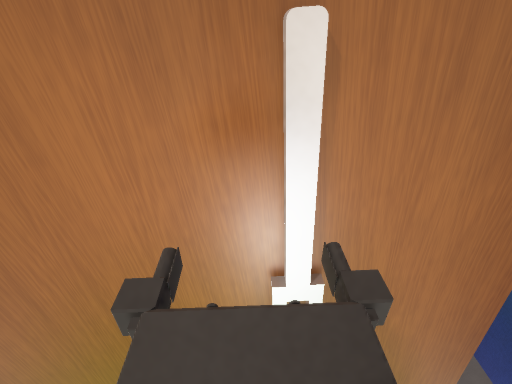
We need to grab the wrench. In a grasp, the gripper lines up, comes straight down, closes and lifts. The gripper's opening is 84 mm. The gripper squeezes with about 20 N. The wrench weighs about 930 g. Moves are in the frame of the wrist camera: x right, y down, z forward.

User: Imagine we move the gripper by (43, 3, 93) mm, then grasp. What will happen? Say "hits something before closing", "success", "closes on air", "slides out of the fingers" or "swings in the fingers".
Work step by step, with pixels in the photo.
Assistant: Open fingertips: (254, 236) and (343, 233)
Their height above the table: 6 mm
Way in: clear.
The fingers overlap it by 9 mm from their tips.
Width at the pads: 24 mm
Once gripped, the pads press on it head-on.
Weight: about 930 g
Center of mass: (298, 222), 16 mm horizontally from the middle of where it's gripped
The pads can hold that.
Answer: success
